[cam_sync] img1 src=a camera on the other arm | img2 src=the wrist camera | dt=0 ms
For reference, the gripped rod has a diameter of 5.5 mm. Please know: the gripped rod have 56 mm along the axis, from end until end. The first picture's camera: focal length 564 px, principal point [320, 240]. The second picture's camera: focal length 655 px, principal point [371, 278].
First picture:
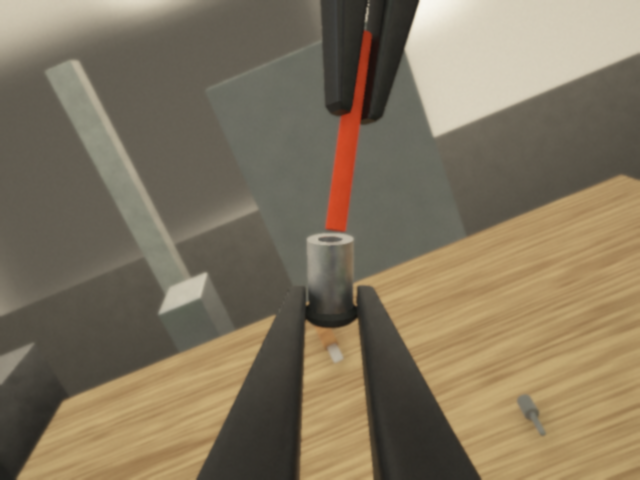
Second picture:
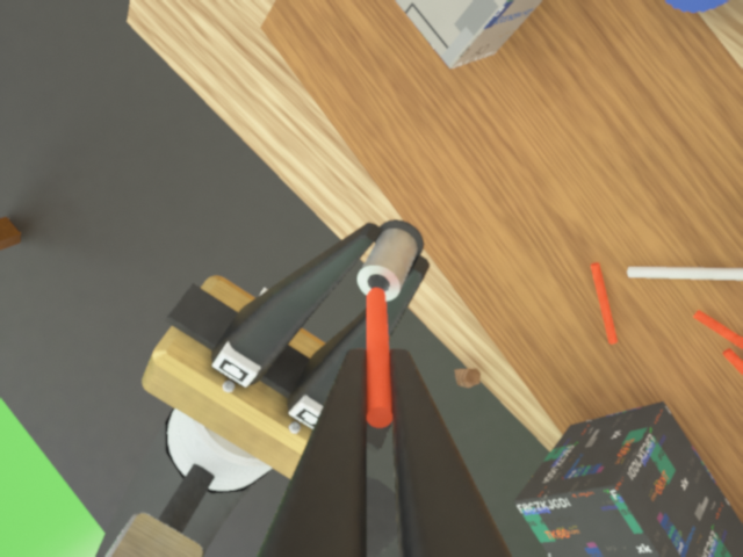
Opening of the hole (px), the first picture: [330, 239]
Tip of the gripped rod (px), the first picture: [335, 230]
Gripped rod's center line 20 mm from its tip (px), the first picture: [345, 159]
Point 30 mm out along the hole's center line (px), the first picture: [328, 129]
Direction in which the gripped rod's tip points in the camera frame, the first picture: [-0.14, 0.99, -0.09]
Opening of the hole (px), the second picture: [378, 283]
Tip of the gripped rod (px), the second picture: [376, 296]
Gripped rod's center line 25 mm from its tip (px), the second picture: [377, 341]
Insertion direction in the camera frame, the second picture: [0.30, -0.59, 0.75]
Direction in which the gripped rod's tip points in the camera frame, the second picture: [-0.01, -0.44, 0.90]
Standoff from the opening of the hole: 3 mm
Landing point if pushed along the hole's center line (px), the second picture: [379, 290]
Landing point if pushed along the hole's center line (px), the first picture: [335, 240]

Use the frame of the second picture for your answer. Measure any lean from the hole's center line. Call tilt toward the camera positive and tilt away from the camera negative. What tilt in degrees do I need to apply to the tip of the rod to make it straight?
+18.4°

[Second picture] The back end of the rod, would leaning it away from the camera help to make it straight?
Yes

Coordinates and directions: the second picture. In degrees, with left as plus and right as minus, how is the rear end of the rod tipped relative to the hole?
-12.2°

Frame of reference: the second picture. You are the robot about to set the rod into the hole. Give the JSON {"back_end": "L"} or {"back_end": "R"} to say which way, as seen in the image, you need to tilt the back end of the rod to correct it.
{"back_end": "L"}

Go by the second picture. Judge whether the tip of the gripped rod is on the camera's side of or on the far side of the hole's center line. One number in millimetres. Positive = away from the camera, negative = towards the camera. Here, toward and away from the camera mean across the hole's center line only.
2

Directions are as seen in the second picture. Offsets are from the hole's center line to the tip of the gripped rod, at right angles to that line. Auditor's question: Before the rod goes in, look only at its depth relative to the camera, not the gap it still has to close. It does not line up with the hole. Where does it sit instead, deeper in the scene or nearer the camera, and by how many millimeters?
Deeper in the scene, 2 mm

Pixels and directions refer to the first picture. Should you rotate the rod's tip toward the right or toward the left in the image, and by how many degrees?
Toward the right, 8.2°

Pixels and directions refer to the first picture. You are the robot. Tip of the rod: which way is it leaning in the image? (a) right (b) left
b

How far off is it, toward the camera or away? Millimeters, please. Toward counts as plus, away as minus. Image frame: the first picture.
+2 mm

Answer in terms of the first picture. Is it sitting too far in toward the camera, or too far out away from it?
Too far in toward the camera
